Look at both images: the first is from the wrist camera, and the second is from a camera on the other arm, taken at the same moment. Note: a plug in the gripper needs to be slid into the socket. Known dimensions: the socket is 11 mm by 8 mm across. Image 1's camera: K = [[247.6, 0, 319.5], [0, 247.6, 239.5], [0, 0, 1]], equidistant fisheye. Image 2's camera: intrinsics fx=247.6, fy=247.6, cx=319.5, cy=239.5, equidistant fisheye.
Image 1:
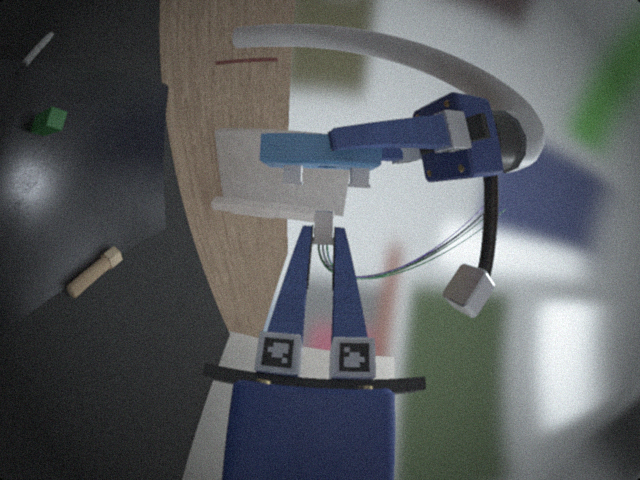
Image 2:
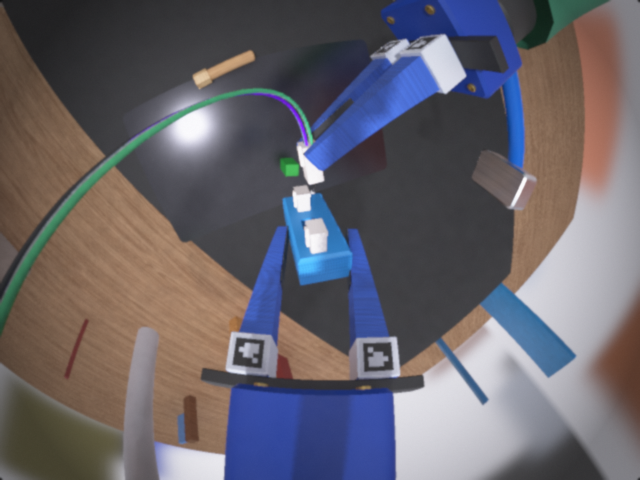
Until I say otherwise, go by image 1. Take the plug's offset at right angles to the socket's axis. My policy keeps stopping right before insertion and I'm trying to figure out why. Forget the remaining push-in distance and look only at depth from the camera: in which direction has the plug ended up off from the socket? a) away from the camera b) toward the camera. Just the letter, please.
b
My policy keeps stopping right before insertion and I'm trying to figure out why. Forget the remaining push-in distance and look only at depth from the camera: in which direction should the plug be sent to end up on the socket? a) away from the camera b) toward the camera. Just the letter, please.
a
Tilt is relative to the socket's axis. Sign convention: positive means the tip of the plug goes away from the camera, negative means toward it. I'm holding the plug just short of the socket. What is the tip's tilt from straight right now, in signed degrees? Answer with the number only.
-7
